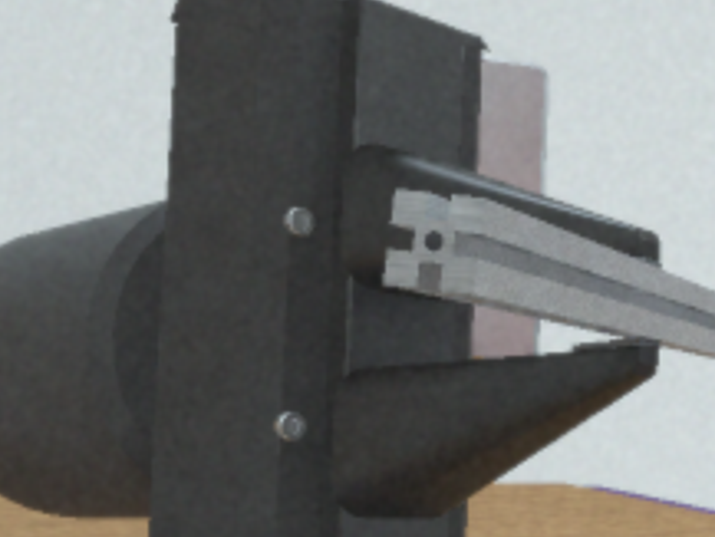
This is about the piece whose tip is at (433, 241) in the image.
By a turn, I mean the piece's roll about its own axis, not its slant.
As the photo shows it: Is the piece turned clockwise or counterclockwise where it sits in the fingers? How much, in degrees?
clockwise, 7°

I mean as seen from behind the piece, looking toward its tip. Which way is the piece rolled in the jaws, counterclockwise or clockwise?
counterclockwise

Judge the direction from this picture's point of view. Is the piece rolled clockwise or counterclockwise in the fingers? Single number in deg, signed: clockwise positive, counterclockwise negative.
+7
